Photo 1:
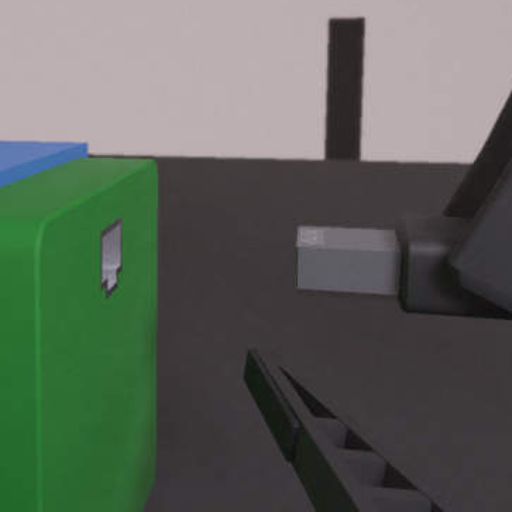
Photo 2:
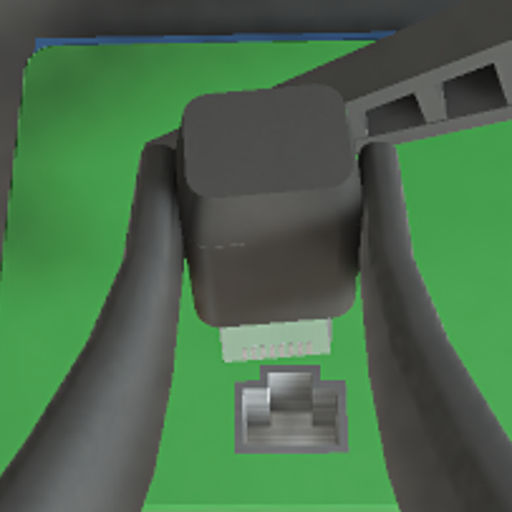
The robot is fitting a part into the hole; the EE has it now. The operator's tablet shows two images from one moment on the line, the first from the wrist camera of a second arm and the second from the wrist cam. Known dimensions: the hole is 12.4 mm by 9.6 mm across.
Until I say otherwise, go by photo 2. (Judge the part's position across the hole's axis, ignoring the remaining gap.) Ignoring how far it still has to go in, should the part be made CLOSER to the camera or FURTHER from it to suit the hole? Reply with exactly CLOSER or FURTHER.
FURTHER

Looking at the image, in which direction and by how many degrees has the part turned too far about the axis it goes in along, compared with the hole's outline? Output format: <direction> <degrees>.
counterclockwise 5

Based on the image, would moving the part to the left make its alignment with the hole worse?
Yes
